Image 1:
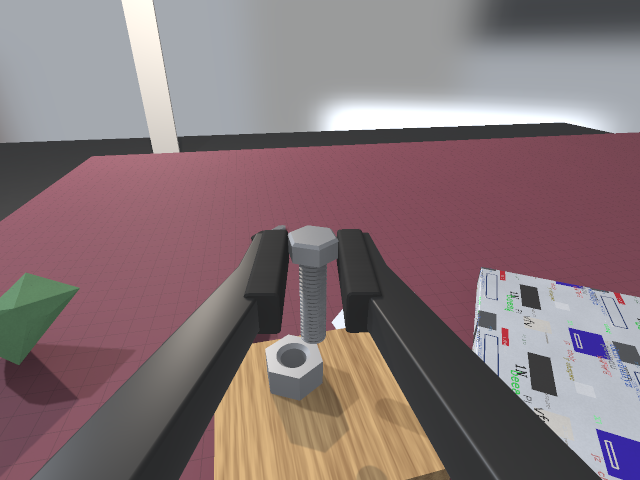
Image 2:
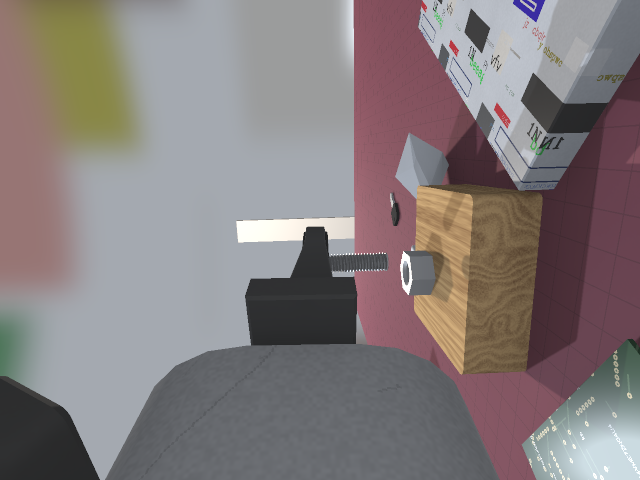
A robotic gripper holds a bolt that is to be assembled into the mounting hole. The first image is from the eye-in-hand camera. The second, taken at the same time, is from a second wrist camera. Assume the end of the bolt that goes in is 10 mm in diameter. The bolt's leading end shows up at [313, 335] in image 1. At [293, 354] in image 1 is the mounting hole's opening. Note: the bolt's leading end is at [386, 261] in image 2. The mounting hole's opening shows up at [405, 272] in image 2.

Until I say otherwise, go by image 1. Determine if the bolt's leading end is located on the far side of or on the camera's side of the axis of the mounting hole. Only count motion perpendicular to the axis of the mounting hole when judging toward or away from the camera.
Camera's side
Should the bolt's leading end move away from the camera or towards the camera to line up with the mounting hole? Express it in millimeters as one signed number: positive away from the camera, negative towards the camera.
+1.7
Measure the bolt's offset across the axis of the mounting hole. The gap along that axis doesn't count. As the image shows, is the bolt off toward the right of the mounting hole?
Yes
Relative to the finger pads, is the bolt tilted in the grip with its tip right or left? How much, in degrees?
0°
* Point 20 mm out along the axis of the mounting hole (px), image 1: [291, 315]
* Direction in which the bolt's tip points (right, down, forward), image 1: [0.00, 0.89, 0.46]
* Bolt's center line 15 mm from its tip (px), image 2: [358, 262]
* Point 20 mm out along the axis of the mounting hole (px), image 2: [369, 274]
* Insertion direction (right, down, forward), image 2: [1.00, -0.03, 0.03]
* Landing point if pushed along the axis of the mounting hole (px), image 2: [407, 260]
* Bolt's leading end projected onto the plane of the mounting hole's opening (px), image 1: [313, 357]
